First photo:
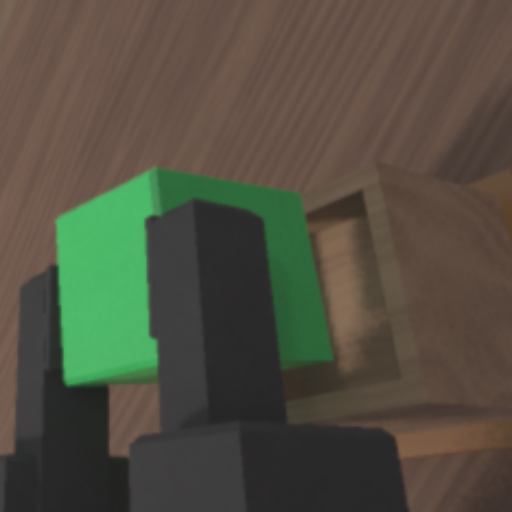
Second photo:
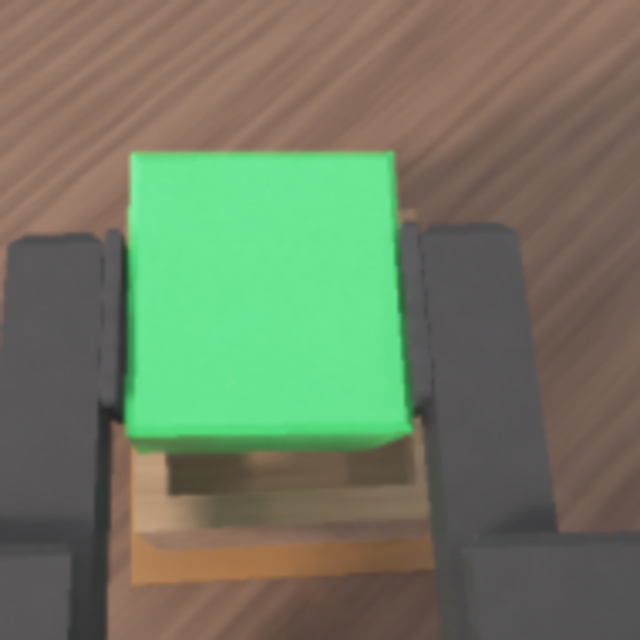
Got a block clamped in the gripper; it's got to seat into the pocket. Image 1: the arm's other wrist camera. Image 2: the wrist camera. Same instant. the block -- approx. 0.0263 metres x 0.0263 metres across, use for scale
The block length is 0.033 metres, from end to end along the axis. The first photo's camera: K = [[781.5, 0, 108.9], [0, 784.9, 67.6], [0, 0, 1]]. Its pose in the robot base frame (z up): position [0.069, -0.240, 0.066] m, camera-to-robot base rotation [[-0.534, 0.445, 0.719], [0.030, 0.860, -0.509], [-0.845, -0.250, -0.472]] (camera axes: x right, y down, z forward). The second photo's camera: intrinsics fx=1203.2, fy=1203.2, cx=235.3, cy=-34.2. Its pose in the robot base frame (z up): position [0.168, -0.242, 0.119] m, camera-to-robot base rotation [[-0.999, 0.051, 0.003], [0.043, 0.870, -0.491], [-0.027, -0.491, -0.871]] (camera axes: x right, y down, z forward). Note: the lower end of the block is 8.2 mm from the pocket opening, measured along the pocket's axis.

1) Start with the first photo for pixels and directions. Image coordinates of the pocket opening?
(312, 300)

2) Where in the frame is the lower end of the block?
(259, 290)

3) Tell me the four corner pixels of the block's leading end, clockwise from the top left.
(201, 237), (300, 199), (331, 355), (220, 376)

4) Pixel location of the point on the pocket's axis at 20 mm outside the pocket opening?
(222, 286)

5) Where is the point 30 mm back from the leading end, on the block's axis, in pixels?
(120, 280)

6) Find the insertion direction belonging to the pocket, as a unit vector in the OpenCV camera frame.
[0.85, 0.25, 0.47]

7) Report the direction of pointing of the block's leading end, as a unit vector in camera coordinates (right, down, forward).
[0.80, 0.21, 0.56]

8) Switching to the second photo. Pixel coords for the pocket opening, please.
(283, 361)

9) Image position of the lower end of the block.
(250, 334)

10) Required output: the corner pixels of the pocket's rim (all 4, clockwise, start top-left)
(162, 249), (390, 238), (416, 484), (166, 496)

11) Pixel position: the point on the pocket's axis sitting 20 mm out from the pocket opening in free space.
(285, 324)

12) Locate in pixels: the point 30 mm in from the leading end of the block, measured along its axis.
(265, 290)

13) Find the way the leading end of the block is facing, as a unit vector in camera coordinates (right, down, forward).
[-0.04, 0.42, 0.91]

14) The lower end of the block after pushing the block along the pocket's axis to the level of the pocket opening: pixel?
(251, 349)

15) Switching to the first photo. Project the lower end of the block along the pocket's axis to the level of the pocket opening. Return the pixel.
(295, 295)

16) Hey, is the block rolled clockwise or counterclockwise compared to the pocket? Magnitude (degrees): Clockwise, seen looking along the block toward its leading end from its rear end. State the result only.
clockwise, 1°

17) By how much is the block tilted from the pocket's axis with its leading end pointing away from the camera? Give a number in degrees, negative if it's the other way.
5

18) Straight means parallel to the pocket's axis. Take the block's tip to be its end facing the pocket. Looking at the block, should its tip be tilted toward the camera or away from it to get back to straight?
toward

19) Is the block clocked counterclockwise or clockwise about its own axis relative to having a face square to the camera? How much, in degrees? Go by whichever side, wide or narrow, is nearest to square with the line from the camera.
counterclockwise, 15°

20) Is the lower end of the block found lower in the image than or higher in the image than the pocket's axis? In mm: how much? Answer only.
0 mm

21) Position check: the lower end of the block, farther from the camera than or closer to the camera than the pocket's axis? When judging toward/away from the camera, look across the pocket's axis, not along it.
farther

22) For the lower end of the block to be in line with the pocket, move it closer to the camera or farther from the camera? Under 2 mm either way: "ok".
closer

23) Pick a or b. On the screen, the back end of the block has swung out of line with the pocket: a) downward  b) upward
a

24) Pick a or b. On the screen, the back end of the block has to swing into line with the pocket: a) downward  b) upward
b
